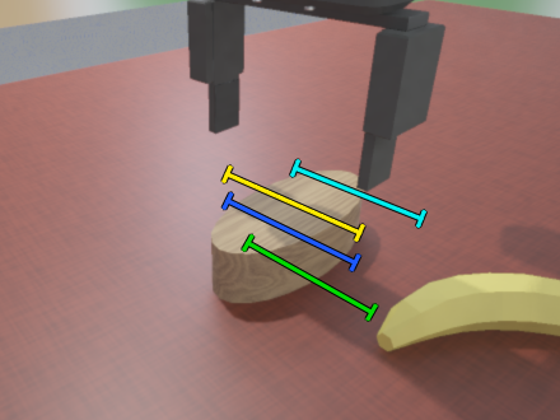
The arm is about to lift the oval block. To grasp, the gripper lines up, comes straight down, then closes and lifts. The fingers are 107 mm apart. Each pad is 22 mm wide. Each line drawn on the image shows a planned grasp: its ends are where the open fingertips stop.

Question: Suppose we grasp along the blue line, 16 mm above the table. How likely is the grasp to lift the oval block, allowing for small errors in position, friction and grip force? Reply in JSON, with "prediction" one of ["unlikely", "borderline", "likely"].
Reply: {"prediction": "likely"}
